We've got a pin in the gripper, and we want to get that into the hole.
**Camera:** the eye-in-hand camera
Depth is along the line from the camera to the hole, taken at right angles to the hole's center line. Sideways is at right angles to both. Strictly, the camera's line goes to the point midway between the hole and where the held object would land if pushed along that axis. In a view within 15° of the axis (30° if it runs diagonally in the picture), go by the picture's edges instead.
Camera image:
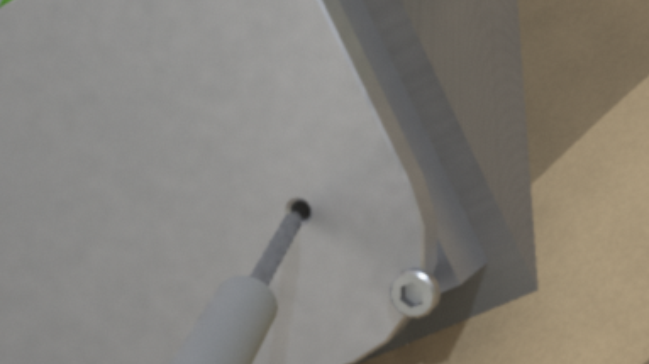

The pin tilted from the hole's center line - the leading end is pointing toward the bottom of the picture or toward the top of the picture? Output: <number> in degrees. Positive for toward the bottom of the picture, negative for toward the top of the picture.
-14
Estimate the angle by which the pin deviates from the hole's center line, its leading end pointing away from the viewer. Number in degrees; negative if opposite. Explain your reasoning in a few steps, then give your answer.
Leading end at x=298, y=211
30 mm back along its center line: x=236, y=319
If it were straight, that would be at x=165, y=271
The difference has a component of 34.8 px toward the viewer
At about 8.39 px/mm, that's 34.8 / 8.39 = 4.1 mm
Its tail end leans asin(4.1 / 30) = 8° that way, so its leading end points away from the viewer
So: 8
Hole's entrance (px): x=298, y=211
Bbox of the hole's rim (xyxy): [288, 201, 308, 222]
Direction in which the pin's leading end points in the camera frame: [0.00, -0.44, 0.90]
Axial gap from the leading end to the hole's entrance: 0.5 mm
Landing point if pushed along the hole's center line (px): x=300, y=211
